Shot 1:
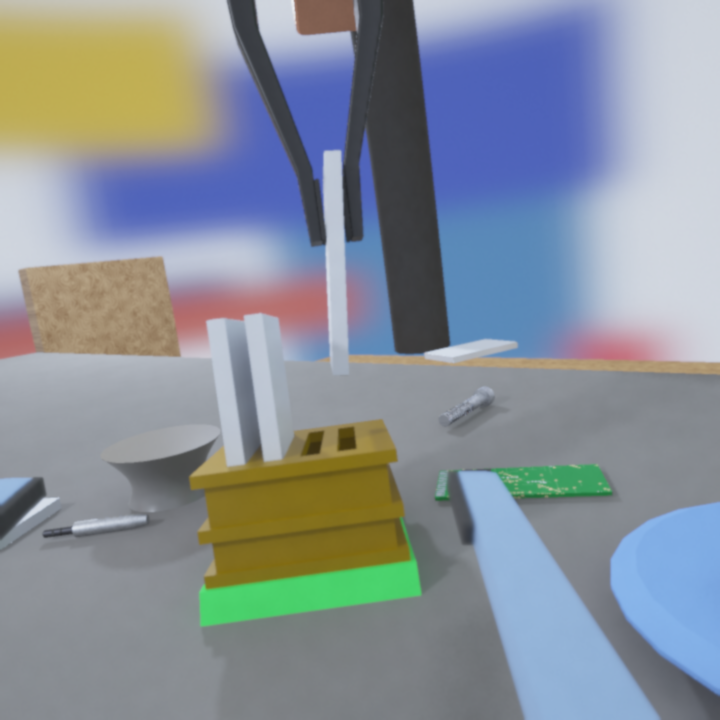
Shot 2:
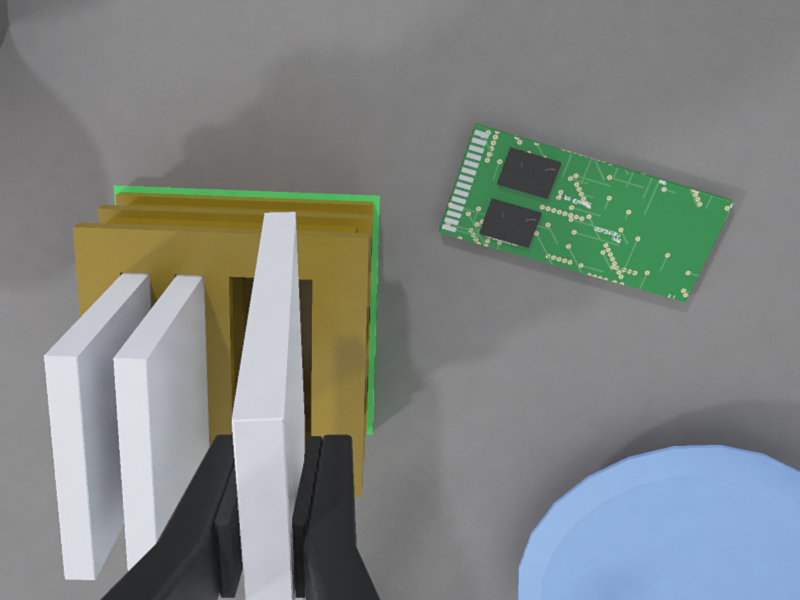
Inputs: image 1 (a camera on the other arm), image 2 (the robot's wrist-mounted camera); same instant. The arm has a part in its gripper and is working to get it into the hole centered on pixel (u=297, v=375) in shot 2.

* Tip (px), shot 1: (338, 368)
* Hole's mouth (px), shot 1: (346, 437)
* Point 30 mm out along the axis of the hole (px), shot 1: (335, 356)
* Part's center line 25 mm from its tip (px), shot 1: (336, 306)
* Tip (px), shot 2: (285, 323)
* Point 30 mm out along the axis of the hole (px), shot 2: (281, 435)
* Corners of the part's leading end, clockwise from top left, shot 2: (264, 212), (295, 211), (304, 423), (276, 425)
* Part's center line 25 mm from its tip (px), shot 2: (282, 380)
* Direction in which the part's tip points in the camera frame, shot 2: [-0.09, -0.38, 0.92]
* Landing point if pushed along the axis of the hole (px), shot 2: (298, 285)
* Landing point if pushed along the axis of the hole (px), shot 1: (346, 427)

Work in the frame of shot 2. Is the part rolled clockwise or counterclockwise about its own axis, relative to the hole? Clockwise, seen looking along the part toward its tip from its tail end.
Counterclockwise

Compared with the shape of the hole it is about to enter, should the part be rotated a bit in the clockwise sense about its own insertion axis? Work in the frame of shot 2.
Yes

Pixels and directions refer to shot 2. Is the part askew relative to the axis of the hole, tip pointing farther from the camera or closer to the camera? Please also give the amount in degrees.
2° closer

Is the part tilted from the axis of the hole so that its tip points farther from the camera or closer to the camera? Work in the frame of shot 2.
Closer

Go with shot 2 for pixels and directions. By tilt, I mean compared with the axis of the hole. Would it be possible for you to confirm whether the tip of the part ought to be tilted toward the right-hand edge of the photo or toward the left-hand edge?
It ought to be tilted toward the right-hand edge.

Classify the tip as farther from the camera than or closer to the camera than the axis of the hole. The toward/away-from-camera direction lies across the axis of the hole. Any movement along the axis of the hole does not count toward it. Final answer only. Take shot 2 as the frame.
Closer

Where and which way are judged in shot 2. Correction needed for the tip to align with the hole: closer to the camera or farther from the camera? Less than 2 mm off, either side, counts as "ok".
Farther
